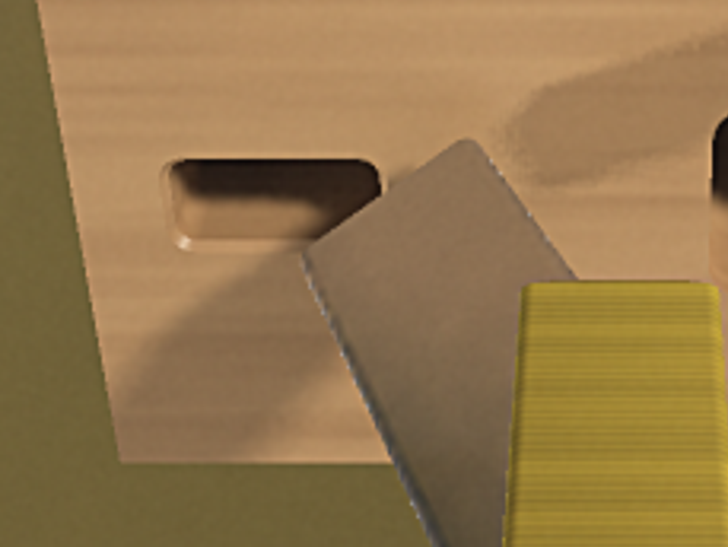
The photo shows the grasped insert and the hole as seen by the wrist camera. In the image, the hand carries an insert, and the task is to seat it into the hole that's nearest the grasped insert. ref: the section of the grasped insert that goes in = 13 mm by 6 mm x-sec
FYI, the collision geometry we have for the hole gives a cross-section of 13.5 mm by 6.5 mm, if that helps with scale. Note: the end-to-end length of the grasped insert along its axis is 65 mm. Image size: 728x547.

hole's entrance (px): [275, 205]
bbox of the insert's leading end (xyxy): [291, 129, 517, 322]
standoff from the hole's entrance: 5 mm
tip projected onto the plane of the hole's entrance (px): [414, 178]
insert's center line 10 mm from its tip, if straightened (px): [390, 333]
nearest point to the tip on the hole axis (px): [263, 254]
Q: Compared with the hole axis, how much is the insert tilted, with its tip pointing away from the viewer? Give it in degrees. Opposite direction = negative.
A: 14
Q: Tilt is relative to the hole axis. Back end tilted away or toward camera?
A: toward
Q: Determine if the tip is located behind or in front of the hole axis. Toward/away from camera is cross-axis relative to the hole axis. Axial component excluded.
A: in front
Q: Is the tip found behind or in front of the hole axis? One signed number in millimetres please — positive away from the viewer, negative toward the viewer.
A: -4
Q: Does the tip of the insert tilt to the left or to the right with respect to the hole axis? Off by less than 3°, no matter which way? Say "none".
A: left
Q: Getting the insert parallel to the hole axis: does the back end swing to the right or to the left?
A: left
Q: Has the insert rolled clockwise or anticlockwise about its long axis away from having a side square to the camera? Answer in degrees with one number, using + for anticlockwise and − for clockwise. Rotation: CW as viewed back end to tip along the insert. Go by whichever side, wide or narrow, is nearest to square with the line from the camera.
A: 5
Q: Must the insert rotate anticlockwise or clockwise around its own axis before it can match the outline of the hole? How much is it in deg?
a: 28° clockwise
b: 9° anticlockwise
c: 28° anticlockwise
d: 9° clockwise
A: a
